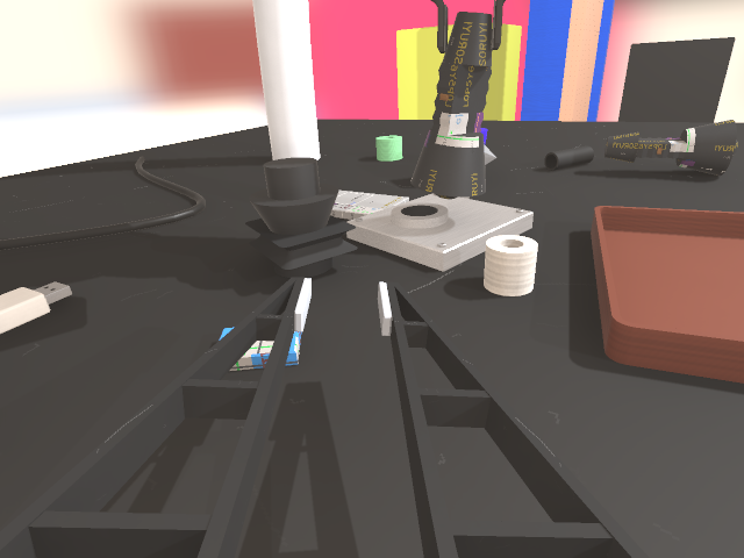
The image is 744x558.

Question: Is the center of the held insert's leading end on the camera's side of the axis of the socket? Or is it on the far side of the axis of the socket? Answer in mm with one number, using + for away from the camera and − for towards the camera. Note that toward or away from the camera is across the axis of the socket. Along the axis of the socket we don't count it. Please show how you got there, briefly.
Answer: Bottom at (446, 196), socket at (419, 210)
Gap along the axis ≈ 9.5 mm
Pushed straight in, it lands at (446, 213)
Its miss has a component of 2.9 px towards the camera
Scale that way ≈ 0.54 px/mm
Offset = 2.9 / 0.54 = 5.4 mm
Answer: -5.4
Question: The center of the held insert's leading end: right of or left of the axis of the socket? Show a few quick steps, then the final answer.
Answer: Bottom at (446, 196), socket at (419, 210)
Gap along the axis ≈ 9.5 mm
Pushed straight in, it lands at (446, 213)
Its miss has a component of 26.8 px right
Scale that way ≈ 1.82 px/mm
Offset = 26.8 / 1.82 = 14.7 mm
Answer: Right
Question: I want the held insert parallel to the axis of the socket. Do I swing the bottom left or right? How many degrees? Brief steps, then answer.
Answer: Bottom at (446, 196)
50 mm back along its center line: (461, 96)
If it were straight, that would be at (447, 96)
The difference has a component of 13.8 px right
At about 2.08 px/mm, that's 13.8 / 2.08 = 6.6 mm
Its top leans asin(6.6 / 50) = 8° that way, so its bottom points left
Answer: Right, 8°
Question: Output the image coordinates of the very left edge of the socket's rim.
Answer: (400, 211)
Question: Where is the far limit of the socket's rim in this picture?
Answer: (419, 205)
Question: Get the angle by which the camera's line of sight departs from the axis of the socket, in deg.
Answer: 73°
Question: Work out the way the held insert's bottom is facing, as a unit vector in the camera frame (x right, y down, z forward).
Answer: [-0.07, 0.88, 0.46]
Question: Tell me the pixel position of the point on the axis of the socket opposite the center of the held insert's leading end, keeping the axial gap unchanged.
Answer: (419, 194)
